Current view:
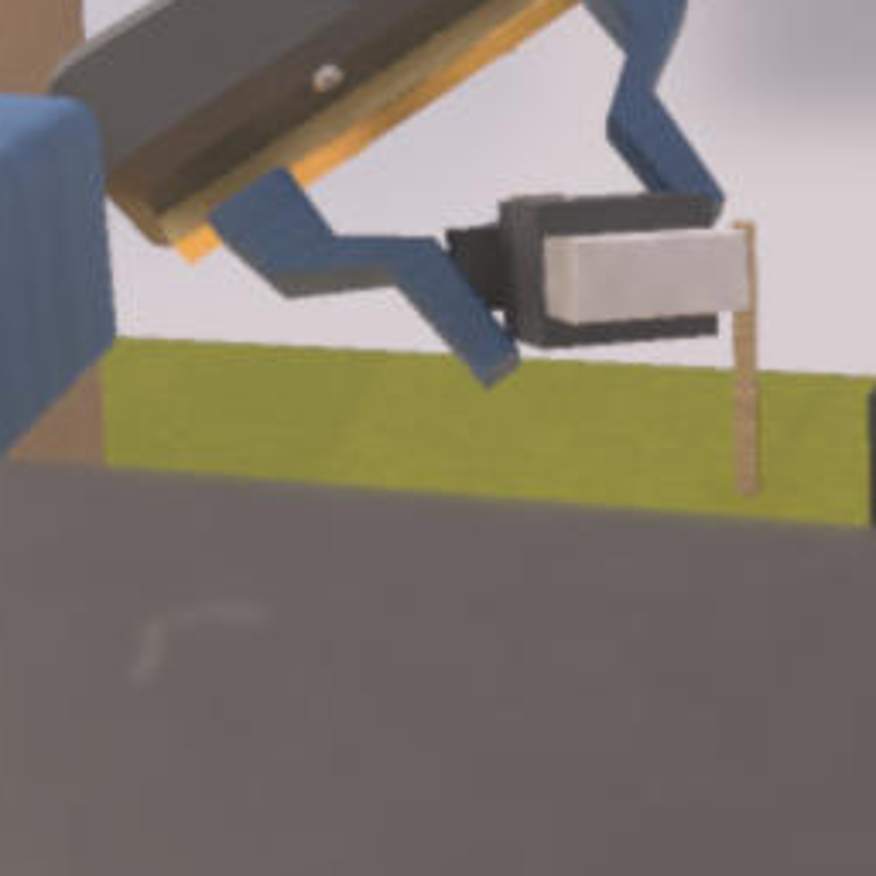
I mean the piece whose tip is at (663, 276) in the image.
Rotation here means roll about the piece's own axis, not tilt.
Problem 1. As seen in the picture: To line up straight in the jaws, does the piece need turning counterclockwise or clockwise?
counterclockwise
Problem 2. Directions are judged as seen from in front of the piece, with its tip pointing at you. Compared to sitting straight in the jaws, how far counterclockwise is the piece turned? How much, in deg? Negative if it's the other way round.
-32
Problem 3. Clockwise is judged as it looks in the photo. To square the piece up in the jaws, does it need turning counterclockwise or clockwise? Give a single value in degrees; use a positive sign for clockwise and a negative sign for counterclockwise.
-32
